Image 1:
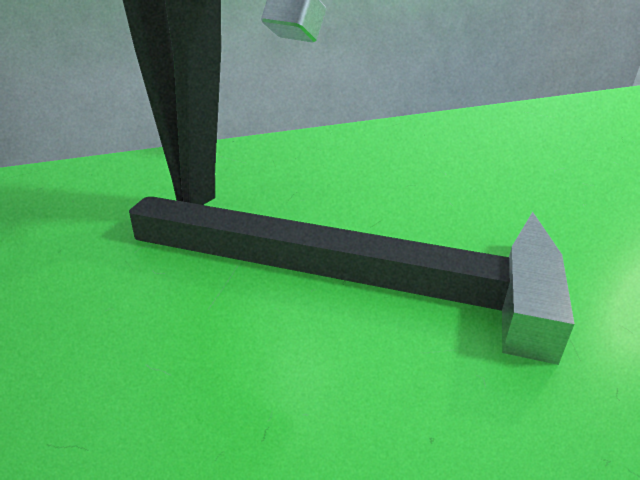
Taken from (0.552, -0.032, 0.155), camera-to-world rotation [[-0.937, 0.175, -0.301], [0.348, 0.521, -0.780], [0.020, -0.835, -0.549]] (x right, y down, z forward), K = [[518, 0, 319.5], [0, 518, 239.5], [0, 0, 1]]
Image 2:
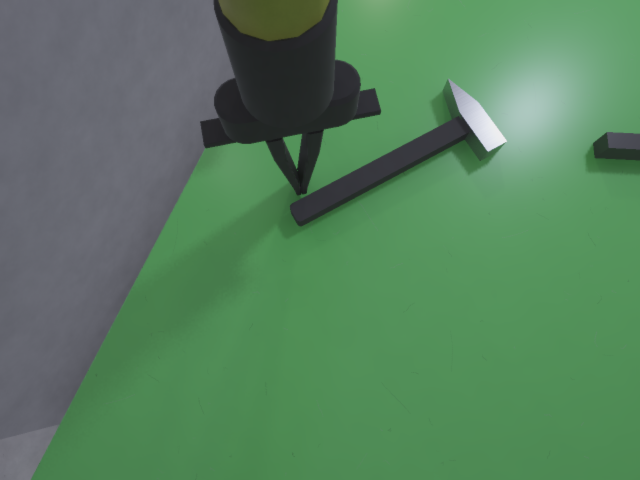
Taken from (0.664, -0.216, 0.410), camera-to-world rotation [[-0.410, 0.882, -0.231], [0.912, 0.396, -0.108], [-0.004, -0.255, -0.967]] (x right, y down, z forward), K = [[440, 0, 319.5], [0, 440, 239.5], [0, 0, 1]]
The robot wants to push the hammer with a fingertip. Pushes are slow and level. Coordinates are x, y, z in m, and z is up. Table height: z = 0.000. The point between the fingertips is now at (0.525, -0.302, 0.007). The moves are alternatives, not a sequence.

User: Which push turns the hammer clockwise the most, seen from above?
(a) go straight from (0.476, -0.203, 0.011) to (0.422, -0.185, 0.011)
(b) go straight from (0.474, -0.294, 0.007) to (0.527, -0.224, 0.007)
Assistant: (a)

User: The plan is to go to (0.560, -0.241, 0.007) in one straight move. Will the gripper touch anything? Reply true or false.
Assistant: true

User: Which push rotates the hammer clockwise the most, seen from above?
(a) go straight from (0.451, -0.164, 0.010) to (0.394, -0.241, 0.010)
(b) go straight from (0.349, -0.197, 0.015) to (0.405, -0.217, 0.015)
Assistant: (a)

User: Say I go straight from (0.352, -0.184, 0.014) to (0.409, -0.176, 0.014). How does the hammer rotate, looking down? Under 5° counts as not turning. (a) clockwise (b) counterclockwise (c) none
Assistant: c

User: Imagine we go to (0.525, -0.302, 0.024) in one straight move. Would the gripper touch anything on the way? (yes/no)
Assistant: no

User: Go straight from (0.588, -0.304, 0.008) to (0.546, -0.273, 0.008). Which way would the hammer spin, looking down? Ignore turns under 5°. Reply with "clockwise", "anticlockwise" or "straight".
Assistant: straight
